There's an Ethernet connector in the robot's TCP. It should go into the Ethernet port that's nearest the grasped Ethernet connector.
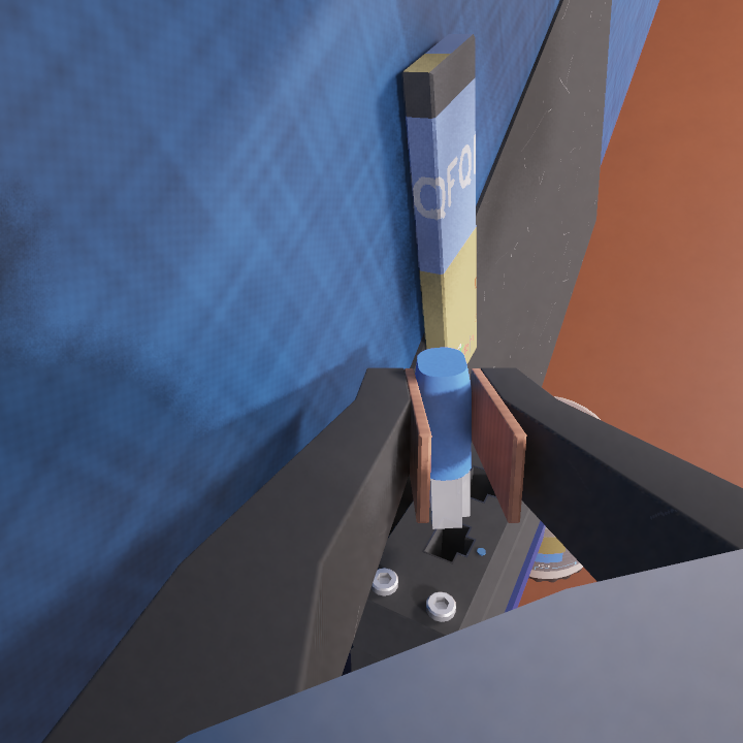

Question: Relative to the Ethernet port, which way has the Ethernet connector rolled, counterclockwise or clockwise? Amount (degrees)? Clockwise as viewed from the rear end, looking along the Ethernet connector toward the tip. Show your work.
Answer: Across its tip, its midline runs from (425, 512) to (463, 510)
Matched to the Ethernet port, that would run from (427, 505) to (462, 516)
So it's rolled about 28° counterclockwise
Final answer: counterclockwise, 28°
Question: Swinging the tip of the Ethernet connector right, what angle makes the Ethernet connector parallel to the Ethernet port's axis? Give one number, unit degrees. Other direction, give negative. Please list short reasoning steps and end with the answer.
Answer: Tip at (444, 511)
30 mm back along its center line: (442, 403)
If it were straight, that would be at (452, 405)
The difference has a component of 9.9 px left
At about 4.86 px/mm, that's 9.9 / 4.86 = 2.0 mm
Its rear end leans asin(2.0 / 30) = 4° that way, so its tip points right
Final answer: -4
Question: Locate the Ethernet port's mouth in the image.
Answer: (447, 539)
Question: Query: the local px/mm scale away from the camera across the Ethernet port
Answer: 3.2
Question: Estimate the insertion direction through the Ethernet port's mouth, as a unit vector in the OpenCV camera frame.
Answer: [0.01, 0.85, 0.52]
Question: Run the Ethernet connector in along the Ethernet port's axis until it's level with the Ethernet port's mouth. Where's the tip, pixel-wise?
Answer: (442, 537)
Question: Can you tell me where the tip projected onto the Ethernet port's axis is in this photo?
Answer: (449, 512)
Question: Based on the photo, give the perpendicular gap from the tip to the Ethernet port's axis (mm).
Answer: 1.3 mm
